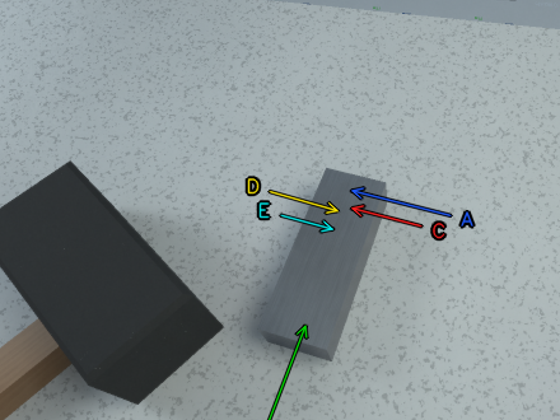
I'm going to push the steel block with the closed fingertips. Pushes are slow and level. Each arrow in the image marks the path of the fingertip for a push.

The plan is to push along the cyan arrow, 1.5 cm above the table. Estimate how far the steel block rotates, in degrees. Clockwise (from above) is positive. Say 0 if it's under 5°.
25
